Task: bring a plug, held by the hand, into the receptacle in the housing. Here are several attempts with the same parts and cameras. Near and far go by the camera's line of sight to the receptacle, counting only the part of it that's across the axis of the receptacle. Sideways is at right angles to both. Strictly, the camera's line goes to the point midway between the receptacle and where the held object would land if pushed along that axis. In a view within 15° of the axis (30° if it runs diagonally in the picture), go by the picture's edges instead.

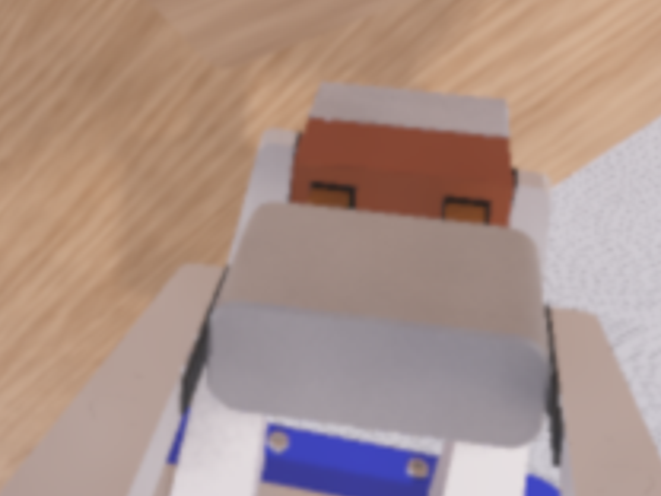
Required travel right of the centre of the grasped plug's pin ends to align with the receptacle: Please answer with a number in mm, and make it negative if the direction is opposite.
0
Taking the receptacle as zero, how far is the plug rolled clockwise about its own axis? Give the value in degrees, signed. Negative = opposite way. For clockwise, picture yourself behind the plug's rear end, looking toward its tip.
0
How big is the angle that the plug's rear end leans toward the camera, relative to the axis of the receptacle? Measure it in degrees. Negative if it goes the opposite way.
0
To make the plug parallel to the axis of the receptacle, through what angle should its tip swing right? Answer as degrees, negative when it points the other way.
0
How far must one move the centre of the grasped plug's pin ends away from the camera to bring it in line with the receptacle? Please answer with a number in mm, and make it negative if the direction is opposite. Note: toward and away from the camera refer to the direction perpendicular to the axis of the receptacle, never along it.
0

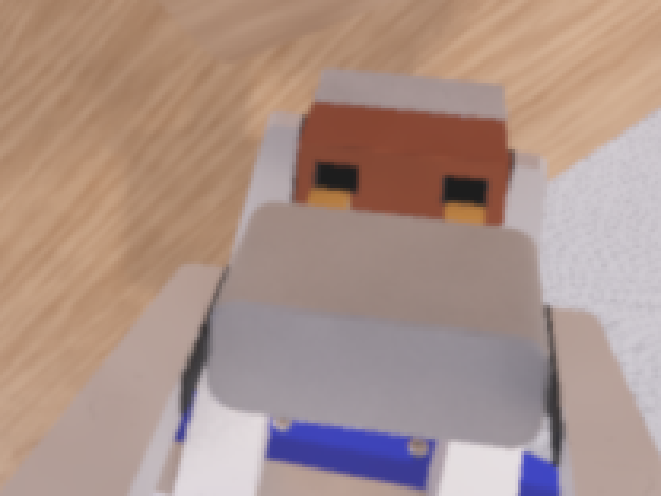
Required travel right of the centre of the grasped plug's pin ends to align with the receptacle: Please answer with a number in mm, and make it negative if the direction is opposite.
0
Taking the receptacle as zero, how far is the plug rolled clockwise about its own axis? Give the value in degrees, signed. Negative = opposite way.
0
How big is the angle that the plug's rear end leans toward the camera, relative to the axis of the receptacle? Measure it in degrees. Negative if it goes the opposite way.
0
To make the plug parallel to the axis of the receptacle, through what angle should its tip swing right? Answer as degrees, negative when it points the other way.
0
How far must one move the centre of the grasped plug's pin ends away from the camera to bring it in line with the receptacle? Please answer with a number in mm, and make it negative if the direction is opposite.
0

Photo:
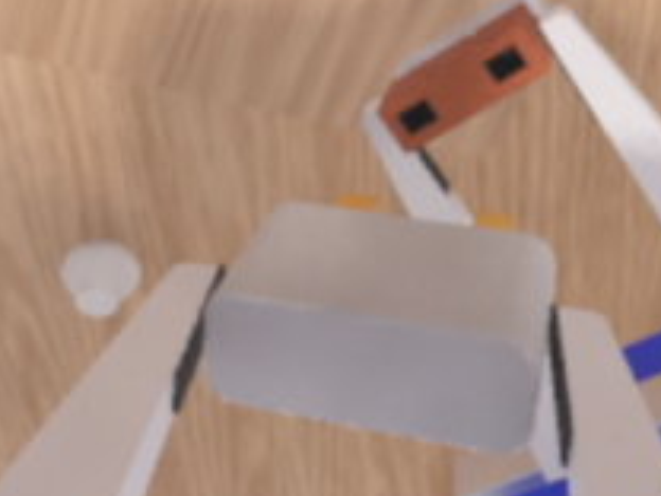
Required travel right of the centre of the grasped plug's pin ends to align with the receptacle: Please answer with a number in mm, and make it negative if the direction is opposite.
-2
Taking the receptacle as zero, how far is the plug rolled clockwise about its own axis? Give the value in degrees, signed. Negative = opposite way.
37
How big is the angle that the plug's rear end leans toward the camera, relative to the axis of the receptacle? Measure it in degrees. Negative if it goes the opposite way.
-2
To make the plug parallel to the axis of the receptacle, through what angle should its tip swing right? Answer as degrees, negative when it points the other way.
-2
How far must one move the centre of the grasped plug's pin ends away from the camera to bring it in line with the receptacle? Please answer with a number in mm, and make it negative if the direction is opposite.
-3

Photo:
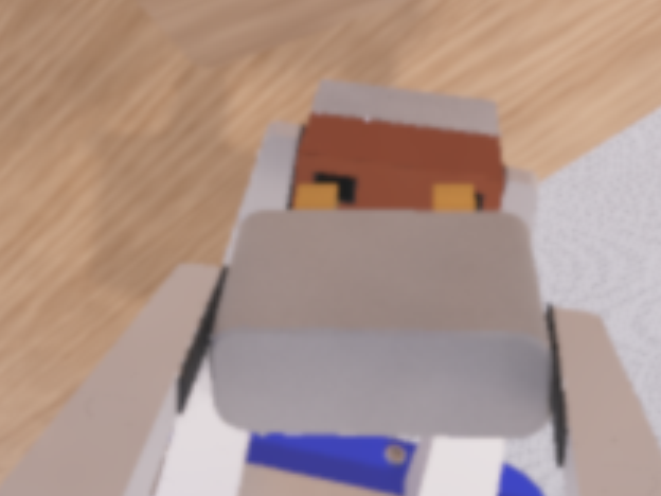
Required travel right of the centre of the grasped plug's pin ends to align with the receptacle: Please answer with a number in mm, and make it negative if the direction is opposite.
2
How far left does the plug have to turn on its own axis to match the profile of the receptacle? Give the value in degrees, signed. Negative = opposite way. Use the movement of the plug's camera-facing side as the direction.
-7
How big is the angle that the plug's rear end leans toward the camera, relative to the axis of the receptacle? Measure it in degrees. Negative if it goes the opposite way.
-5
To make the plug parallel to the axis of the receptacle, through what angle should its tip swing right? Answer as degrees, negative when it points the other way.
2
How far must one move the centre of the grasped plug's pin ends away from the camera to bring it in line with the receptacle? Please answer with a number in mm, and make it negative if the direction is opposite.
6

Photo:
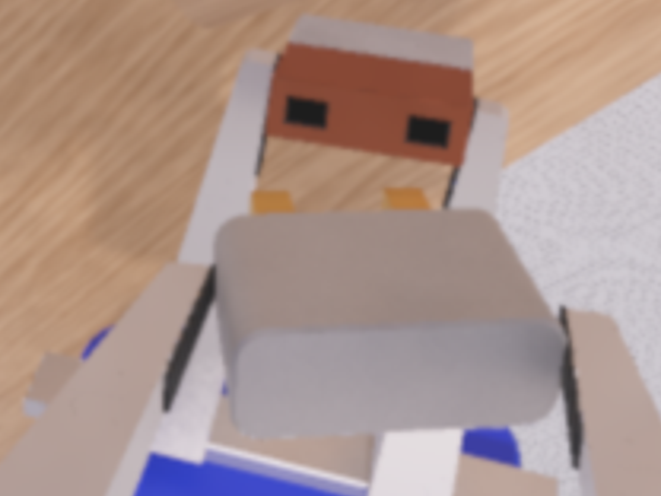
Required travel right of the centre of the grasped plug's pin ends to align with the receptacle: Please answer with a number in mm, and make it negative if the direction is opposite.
2
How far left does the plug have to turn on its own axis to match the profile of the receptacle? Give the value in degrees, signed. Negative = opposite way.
-3
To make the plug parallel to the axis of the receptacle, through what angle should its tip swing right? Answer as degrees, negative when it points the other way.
17
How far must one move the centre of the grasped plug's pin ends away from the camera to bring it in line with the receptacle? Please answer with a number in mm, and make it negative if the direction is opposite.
-6

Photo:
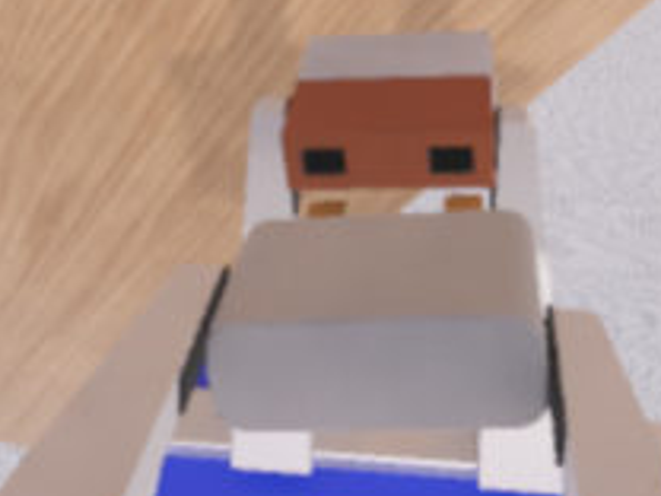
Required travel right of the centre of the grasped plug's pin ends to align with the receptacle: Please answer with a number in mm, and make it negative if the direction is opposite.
-3
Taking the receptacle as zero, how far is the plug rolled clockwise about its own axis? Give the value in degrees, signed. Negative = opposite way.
-2
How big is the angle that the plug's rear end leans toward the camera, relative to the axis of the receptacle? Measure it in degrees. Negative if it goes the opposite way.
8
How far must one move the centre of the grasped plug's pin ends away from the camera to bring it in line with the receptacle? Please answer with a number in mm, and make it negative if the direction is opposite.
-2

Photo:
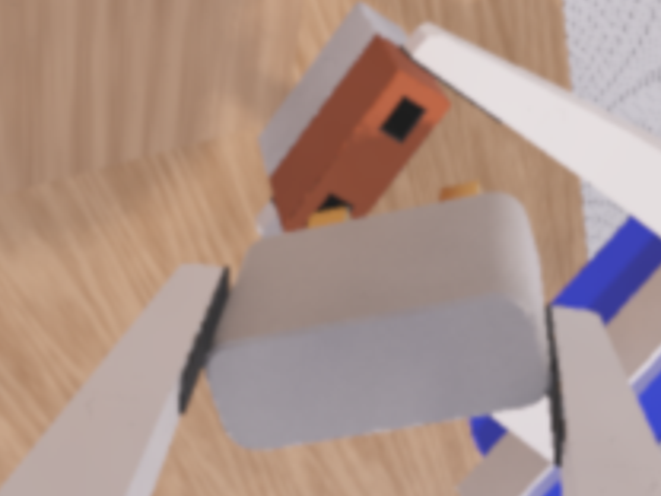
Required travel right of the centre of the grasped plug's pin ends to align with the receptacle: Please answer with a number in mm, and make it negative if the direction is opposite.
-2
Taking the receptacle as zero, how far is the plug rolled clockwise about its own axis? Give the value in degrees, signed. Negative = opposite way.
38
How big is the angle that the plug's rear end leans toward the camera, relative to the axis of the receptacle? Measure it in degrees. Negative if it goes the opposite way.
9
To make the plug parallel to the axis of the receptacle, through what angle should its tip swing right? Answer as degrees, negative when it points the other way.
-14

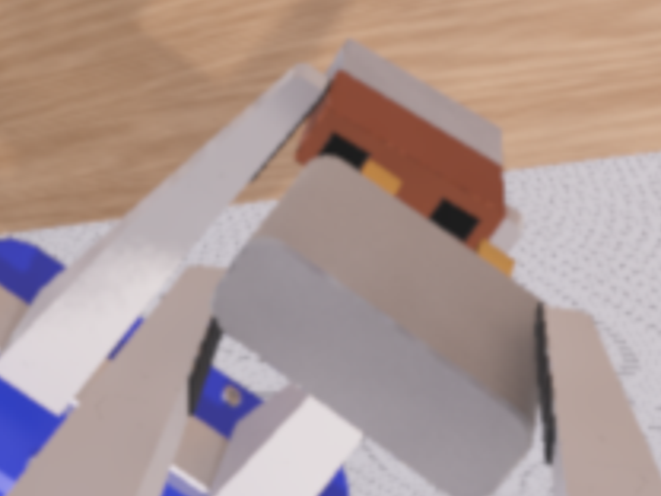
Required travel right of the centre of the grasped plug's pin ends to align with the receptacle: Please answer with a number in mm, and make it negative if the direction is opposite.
-7
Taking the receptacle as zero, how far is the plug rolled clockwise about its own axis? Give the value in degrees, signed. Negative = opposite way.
0
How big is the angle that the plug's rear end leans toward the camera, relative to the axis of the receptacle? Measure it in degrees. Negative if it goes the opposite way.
1
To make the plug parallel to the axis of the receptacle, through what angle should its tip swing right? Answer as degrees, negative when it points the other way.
-9
